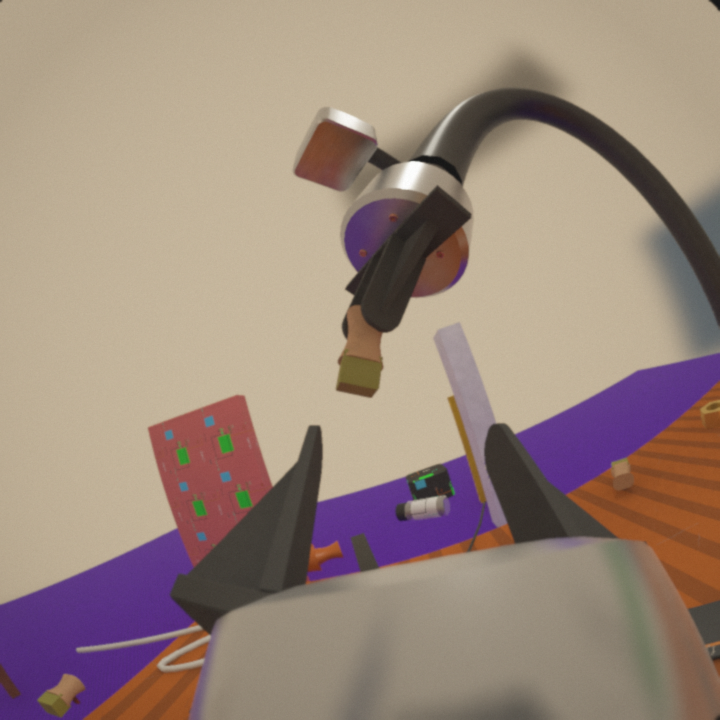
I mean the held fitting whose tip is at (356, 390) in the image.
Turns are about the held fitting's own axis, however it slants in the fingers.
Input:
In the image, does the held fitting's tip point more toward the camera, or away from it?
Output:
Toward
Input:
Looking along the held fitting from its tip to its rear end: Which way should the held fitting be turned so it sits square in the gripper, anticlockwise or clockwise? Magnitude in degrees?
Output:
17° clockwise
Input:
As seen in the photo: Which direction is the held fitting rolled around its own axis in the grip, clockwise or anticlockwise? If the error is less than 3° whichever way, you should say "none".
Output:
Anticlockwise
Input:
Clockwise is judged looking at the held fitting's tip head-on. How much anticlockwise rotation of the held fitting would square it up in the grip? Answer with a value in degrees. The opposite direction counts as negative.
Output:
-17
